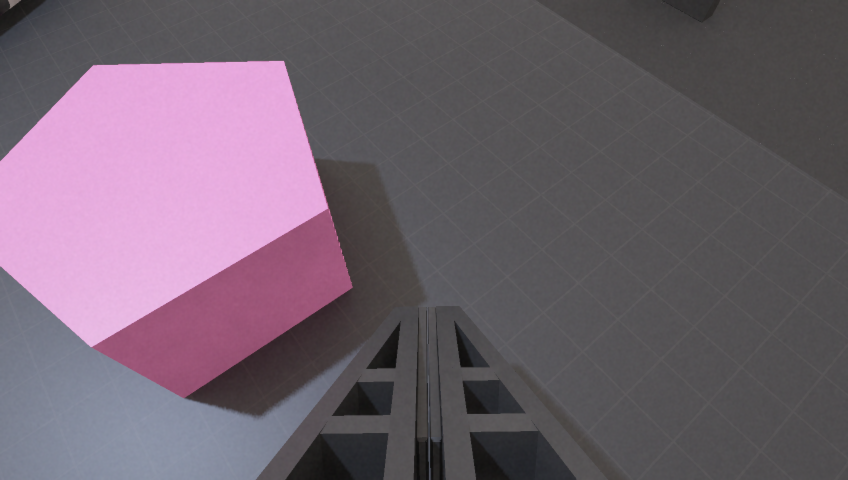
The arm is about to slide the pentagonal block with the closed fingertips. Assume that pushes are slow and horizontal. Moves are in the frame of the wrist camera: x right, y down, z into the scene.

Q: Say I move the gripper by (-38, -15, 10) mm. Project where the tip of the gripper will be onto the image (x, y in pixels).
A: (254, 250)

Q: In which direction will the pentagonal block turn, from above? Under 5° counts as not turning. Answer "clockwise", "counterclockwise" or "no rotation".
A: no rotation
